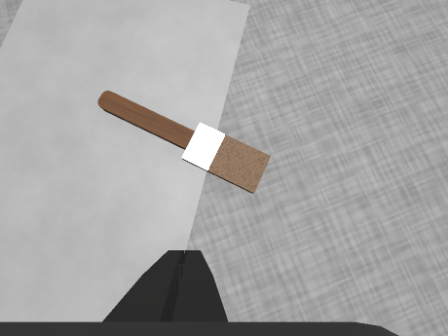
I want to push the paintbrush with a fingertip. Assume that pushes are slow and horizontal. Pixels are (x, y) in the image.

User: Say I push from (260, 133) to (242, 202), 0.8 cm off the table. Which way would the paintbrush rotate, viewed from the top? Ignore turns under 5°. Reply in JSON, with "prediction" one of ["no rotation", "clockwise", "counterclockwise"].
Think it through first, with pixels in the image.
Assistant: In the image, it goes mostly down.
The center of mass is at (191, 141).
The push's line passes right of the center of mass.
Pushing down, right of the center of mass, turns it clockwise.
Answer: {"prediction": "clockwise"}
